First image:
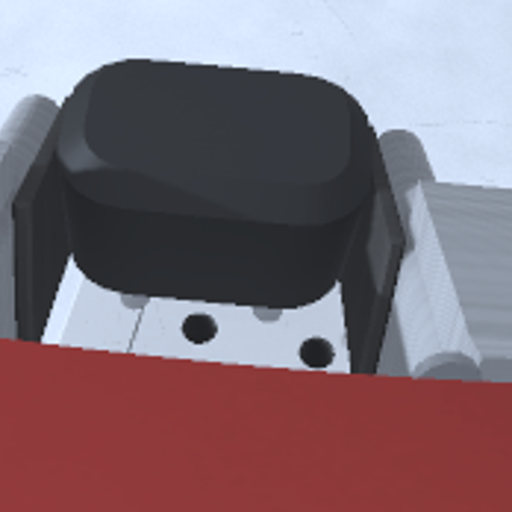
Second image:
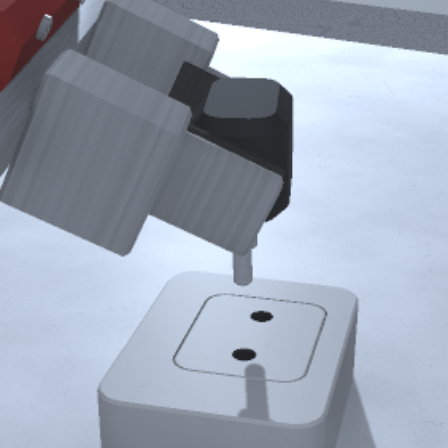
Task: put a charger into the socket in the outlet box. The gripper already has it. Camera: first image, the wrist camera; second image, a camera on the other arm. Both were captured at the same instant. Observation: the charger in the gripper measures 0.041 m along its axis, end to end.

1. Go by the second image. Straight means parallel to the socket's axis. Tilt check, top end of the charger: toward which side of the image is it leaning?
Left
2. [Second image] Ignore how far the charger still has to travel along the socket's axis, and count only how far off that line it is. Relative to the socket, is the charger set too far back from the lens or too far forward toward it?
Too far back from the lens, 9.2 mm.
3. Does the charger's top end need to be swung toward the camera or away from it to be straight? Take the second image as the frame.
The top end needs to be swung away from the camera.
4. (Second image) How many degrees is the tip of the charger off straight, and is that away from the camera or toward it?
2°, away from the camera
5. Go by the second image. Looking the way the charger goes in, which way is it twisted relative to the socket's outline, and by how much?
Counterclockwise, 9°
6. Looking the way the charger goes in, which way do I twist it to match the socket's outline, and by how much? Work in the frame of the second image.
Clockwise, 9°
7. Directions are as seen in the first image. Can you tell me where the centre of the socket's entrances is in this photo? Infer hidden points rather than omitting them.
[258, 340]
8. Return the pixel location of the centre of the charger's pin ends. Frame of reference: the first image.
[201, 304]
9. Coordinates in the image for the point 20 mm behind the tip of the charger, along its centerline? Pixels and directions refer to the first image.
[208, 227]
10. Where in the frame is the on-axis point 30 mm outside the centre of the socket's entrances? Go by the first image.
[274, 231]
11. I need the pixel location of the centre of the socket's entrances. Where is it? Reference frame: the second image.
[253, 334]
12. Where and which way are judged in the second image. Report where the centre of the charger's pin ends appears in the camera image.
[245, 263]
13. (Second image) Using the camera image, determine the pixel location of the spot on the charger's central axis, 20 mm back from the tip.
[244, 185]
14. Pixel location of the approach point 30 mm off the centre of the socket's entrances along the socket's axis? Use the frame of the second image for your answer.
[255, 217]
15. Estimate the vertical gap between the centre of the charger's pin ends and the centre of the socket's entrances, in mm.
14.2
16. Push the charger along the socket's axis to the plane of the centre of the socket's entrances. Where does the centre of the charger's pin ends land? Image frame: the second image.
[245, 316]
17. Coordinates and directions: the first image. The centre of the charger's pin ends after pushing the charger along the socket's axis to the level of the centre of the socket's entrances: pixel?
[199, 350]
